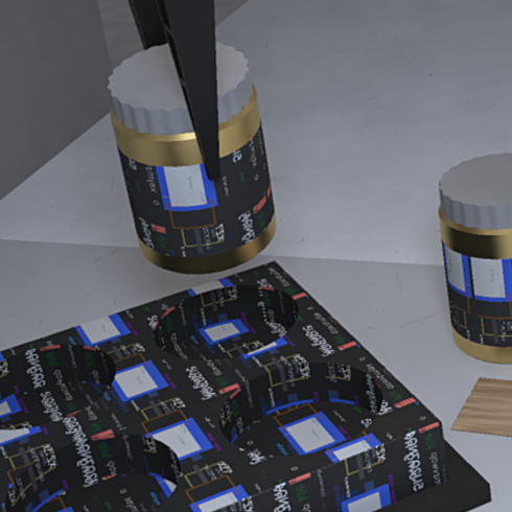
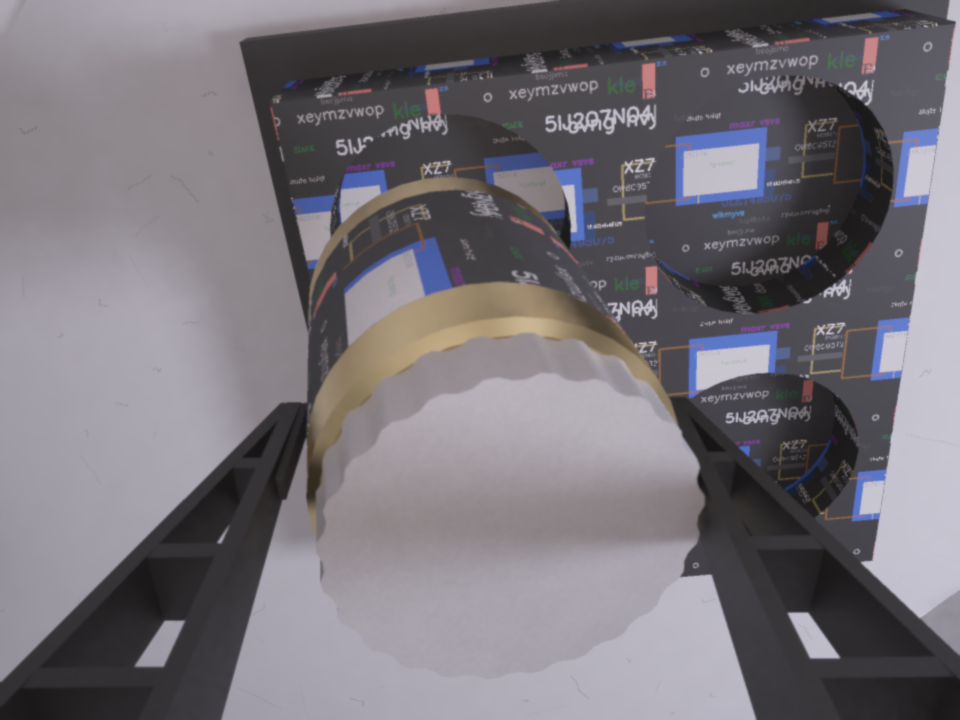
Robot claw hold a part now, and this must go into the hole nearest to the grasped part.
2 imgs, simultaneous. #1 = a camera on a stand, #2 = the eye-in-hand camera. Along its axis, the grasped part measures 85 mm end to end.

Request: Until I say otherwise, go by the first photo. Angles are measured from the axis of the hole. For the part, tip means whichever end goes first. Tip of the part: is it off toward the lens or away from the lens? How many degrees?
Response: Away from the lens, 9.6°
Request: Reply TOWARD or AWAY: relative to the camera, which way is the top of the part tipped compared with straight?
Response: TOWARD
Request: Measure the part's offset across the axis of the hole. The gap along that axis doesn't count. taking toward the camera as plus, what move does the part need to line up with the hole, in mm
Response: +0.6 mm
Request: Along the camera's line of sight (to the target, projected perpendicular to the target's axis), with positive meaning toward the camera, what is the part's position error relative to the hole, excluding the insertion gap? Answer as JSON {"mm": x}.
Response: {"mm": -0.6}
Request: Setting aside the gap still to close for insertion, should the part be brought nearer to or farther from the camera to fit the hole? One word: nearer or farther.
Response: nearer
